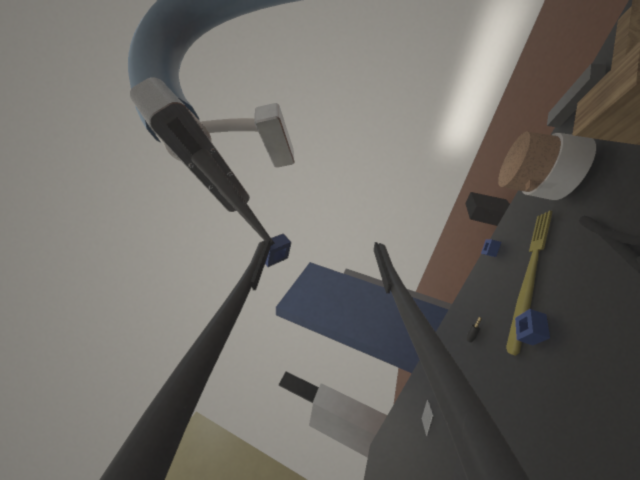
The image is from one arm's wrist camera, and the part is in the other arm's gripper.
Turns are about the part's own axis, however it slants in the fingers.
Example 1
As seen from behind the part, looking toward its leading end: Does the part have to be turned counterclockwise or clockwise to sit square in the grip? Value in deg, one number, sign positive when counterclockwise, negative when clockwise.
-29.9
